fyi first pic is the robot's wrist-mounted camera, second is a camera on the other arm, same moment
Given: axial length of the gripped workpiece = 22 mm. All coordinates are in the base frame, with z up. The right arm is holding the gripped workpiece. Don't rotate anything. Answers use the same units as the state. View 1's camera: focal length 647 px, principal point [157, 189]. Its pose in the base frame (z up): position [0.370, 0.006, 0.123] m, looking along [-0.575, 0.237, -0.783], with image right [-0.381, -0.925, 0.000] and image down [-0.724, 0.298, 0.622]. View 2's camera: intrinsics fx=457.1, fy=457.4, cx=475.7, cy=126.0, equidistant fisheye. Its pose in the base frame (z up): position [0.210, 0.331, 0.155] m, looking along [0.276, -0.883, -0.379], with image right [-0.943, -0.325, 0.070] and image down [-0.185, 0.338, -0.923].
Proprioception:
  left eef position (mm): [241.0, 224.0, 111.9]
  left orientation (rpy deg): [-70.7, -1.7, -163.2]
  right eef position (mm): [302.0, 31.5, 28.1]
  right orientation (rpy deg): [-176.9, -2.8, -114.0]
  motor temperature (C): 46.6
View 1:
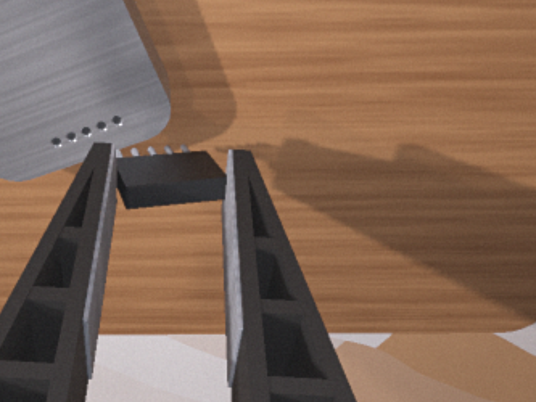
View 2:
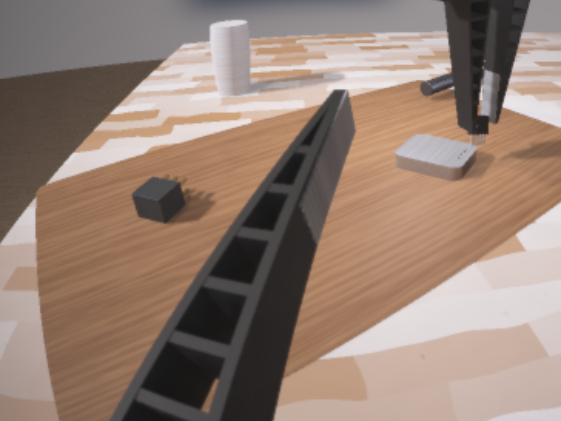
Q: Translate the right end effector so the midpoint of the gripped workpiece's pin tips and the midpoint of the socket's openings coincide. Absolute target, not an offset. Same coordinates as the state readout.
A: [309.1, 43.1, 24.7]
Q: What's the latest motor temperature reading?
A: 46.6 C
